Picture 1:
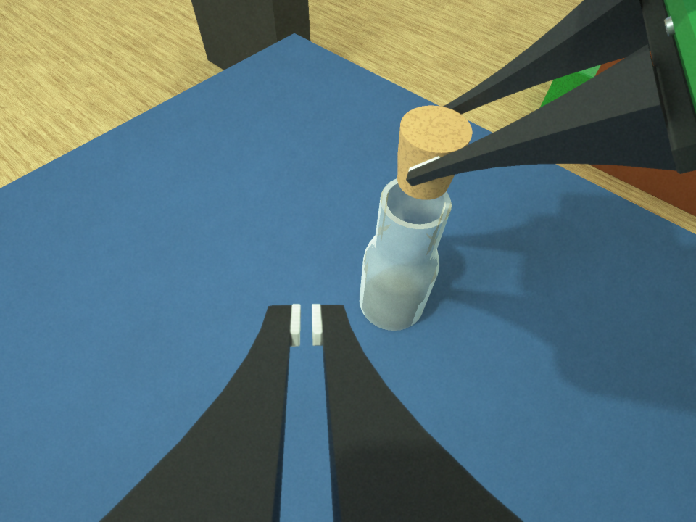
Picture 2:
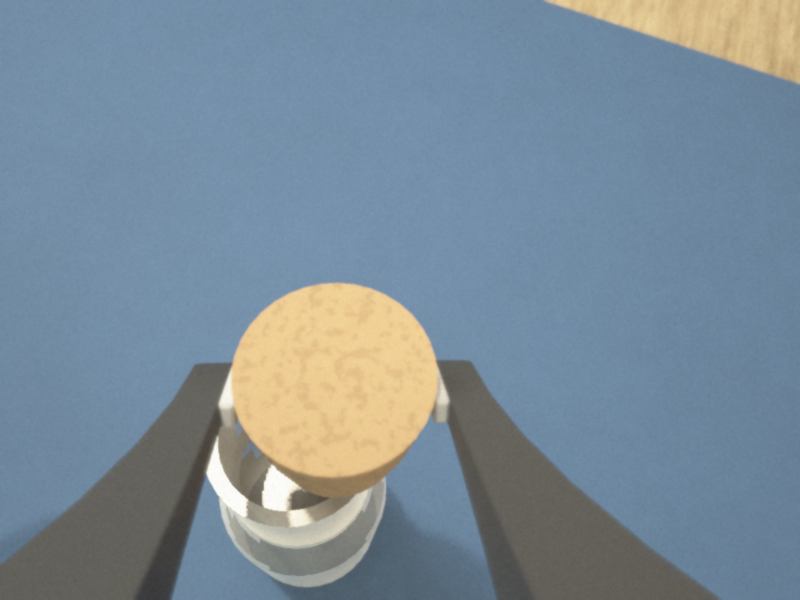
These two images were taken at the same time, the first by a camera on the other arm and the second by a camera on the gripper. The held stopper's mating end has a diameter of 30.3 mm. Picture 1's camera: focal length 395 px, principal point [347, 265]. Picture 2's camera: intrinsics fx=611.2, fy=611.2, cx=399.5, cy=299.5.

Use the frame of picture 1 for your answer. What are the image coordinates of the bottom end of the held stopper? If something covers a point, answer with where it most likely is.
[423, 180]
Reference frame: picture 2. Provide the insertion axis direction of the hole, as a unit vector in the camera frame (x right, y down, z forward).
[-0.09, 0.46, 0.88]
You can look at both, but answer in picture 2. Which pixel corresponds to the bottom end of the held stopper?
[337, 430]
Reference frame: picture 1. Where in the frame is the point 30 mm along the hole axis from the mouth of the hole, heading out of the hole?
[426, 156]
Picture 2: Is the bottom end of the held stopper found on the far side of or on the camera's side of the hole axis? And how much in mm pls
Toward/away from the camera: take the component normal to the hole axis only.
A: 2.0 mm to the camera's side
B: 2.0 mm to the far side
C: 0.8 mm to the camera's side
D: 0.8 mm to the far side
A
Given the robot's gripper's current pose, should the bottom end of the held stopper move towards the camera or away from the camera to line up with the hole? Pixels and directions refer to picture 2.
away
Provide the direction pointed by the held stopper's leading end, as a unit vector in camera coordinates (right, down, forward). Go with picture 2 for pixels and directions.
[-0.08, 0.46, 0.88]
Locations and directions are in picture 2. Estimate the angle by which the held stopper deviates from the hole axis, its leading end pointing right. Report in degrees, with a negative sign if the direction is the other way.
1
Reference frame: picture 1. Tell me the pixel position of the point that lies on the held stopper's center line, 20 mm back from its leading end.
[430, 150]
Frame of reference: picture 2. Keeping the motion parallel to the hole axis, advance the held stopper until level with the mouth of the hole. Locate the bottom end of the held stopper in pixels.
[337, 437]
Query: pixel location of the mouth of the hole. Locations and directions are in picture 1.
[415, 201]
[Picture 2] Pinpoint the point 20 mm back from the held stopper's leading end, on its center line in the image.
[336, 398]
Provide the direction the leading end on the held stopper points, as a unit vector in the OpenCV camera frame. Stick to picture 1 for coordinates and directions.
[-0.02, 0.54, 0.84]
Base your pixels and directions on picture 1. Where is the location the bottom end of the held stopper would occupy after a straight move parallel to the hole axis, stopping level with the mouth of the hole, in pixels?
[421, 188]
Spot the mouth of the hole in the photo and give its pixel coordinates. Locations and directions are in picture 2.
[291, 435]
